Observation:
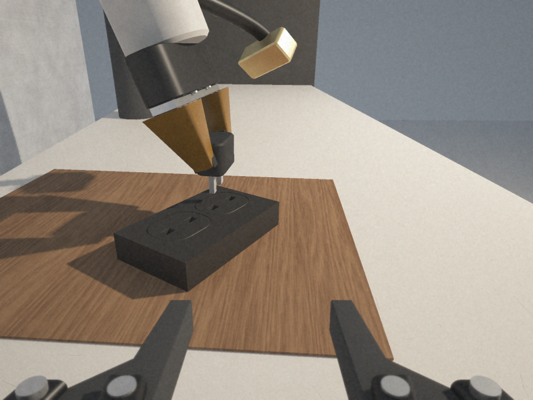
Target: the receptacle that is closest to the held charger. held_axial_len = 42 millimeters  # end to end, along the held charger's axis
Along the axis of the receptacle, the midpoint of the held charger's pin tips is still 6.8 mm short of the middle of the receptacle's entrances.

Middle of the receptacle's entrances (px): [222, 202]
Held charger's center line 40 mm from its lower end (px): [214, 140]
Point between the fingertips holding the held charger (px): [216, 158]
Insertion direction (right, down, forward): [-0.02, 0.92, 0.39]
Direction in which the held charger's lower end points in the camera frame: [-0.02, 0.92, 0.39]
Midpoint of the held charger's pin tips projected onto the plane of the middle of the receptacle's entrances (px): [216, 195]
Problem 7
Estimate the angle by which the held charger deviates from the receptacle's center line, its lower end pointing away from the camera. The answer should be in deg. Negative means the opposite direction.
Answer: 0
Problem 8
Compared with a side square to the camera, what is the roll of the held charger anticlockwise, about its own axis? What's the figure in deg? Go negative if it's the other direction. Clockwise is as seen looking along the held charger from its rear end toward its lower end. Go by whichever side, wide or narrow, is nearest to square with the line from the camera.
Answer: -16
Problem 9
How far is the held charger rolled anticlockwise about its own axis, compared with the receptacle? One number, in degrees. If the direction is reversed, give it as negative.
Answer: +24
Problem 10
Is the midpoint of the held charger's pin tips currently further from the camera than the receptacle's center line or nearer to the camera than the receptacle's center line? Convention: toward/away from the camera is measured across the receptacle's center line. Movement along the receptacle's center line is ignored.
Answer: Further
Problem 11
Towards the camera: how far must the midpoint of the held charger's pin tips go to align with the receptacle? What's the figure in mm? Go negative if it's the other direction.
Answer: +15.3
